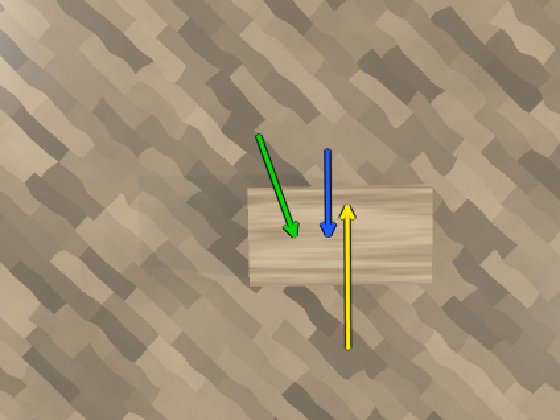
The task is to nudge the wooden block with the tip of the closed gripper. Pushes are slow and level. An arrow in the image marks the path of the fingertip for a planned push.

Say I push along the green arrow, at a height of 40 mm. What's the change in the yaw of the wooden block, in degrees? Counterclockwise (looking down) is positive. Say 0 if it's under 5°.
24
